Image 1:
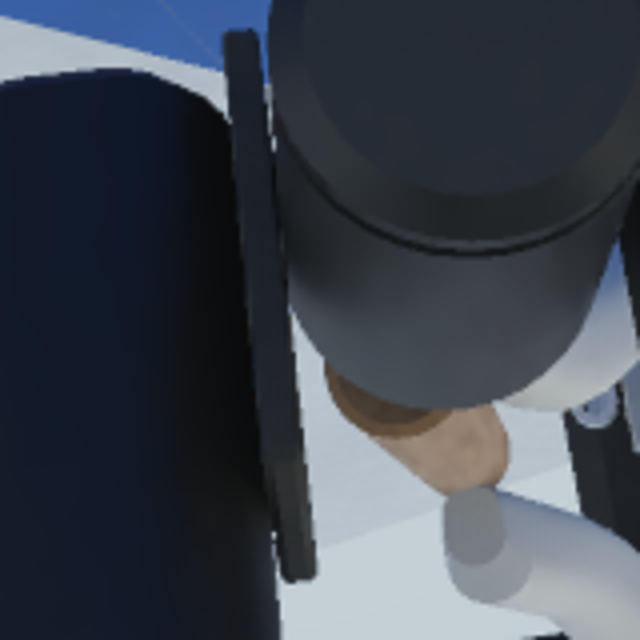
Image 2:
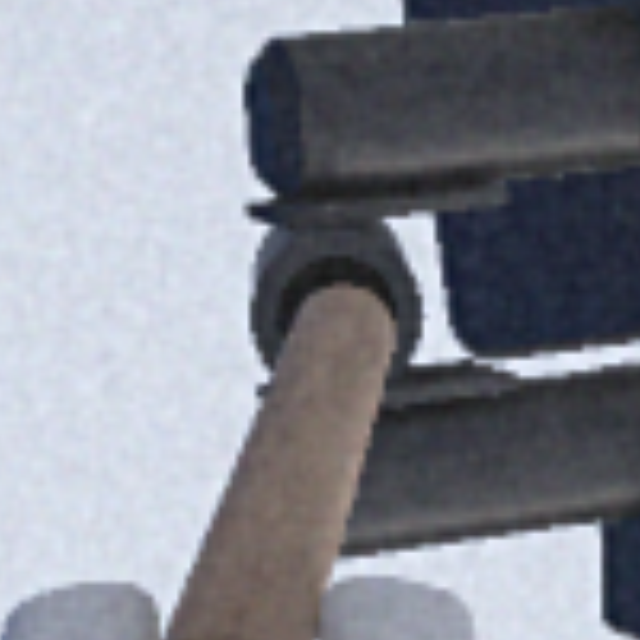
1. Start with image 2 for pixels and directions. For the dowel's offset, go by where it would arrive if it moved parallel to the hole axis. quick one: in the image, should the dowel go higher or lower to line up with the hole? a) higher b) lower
b
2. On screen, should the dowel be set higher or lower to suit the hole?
lower
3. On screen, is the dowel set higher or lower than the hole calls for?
higher
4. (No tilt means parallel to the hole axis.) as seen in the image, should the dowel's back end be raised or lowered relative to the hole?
it should be raised.
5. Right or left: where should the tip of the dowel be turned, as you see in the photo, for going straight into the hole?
left
